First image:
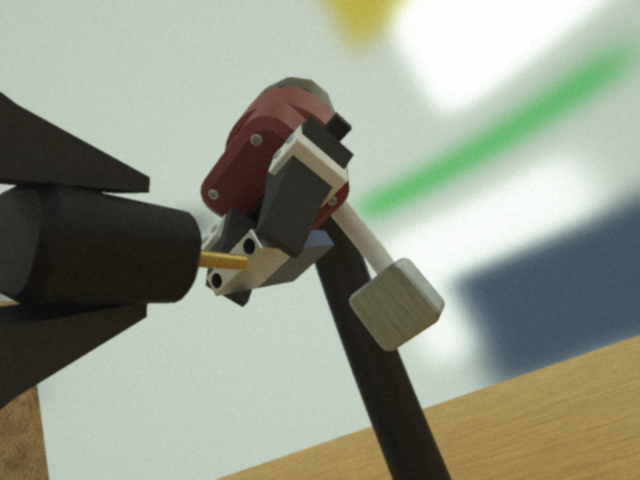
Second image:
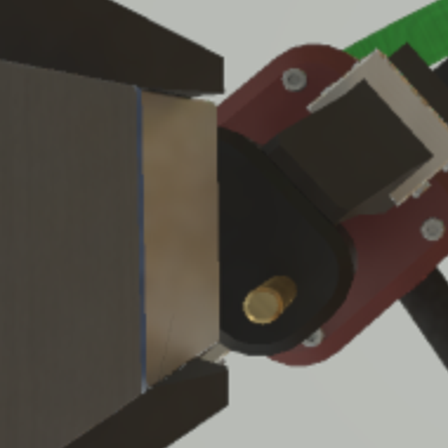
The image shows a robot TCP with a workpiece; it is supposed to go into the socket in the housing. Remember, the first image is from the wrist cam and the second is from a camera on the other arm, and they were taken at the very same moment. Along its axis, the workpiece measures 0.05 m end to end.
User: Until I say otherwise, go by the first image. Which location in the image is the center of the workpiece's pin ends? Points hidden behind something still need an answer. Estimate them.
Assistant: (221, 259)

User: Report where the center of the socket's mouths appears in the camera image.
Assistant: (232, 264)

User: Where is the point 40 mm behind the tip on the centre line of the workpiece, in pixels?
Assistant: (68, 244)

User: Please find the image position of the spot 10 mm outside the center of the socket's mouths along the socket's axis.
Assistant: (206, 266)

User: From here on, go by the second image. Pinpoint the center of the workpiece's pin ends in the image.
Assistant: (205, 248)

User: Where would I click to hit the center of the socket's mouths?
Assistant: (181, 223)

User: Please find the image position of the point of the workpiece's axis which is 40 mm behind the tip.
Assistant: (254, 236)

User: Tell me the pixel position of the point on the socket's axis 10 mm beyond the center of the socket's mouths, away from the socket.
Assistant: (212, 216)

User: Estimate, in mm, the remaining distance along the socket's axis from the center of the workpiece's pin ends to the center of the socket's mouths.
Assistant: 6.8 mm

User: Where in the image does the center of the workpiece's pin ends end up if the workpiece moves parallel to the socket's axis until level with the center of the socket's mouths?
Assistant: (184, 255)

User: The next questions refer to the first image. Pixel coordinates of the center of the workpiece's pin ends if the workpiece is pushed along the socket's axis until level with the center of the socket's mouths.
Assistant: (238, 258)

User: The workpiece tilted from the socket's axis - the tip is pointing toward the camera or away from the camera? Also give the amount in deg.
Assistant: Toward, 1 degree

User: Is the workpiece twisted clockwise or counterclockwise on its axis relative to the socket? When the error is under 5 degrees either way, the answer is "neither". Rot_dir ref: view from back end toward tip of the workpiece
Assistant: Clockwise

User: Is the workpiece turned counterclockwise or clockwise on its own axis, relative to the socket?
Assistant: Clockwise

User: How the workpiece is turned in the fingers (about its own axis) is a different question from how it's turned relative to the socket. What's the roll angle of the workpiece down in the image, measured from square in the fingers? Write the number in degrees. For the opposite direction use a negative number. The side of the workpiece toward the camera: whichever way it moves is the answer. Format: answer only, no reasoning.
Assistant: 0

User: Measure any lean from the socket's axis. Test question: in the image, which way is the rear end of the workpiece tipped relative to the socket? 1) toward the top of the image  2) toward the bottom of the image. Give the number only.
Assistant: 1

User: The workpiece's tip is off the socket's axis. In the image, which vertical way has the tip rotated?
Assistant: Down

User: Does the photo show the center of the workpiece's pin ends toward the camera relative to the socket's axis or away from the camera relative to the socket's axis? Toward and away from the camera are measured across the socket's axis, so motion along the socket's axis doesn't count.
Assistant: Toward

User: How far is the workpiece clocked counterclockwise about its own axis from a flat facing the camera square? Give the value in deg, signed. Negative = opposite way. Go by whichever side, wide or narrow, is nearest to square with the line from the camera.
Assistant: -2

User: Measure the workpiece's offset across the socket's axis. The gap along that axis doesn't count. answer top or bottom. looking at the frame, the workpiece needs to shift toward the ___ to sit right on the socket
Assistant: bottom

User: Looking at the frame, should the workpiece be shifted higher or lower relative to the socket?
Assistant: Lower
